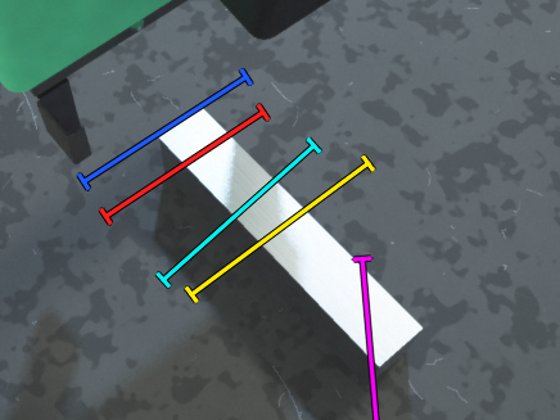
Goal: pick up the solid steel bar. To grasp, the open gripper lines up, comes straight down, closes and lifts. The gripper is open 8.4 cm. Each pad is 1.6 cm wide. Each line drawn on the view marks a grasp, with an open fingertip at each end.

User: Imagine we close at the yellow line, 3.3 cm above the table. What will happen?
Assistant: The fingers miss it, and close on air.
